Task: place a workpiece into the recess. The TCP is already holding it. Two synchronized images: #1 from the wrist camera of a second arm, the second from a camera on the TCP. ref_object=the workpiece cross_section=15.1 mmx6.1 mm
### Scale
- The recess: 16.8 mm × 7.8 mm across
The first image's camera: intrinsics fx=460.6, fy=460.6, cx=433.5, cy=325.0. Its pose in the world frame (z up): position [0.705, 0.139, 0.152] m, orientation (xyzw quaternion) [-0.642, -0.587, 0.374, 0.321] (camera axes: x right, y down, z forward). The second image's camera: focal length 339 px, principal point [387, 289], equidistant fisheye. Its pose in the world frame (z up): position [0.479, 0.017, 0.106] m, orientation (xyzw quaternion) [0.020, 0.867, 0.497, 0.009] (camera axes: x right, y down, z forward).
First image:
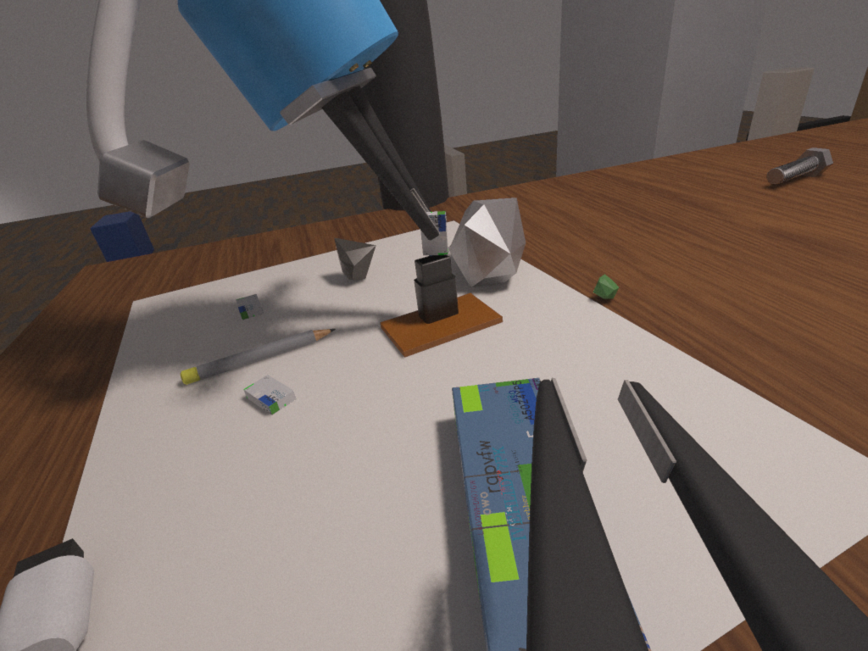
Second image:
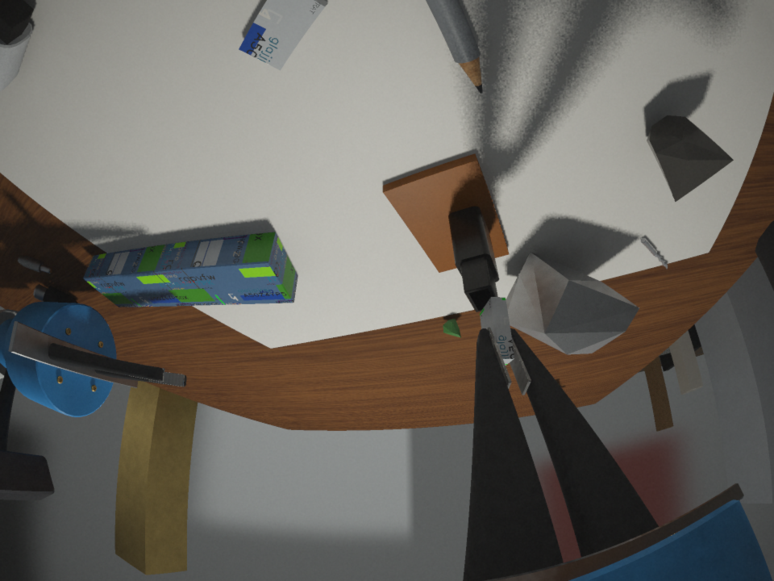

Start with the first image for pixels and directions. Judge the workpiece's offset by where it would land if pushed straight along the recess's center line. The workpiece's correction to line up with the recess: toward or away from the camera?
Toward
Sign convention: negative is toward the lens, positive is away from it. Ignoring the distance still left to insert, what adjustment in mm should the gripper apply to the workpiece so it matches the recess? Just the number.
-4.1
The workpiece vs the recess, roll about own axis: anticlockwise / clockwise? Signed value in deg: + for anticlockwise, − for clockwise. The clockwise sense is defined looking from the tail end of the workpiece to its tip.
-30
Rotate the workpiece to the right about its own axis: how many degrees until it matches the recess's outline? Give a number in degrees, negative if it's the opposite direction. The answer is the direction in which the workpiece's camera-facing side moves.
+30
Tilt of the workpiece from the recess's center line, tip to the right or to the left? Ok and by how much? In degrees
Left, 2 deg
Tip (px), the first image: [435, 253]
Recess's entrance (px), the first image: [432, 258]
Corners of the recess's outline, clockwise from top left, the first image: [417, 259], [441, 252], [447, 256], [422, 264]
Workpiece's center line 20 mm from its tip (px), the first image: [433, 221]
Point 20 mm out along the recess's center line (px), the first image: [428, 226]
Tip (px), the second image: [492, 305]
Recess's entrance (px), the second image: [483, 300]
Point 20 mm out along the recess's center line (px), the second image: [489, 347]
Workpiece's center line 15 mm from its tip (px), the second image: [496, 340]
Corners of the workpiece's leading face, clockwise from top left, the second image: [490, 296], [505, 297], [493, 313], [479, 313]
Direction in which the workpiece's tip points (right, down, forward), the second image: [0.00, -0.88, 0.48]
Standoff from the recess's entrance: 1.3 mm
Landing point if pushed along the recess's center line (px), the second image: [491, 302]
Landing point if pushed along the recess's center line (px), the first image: [435, 255]
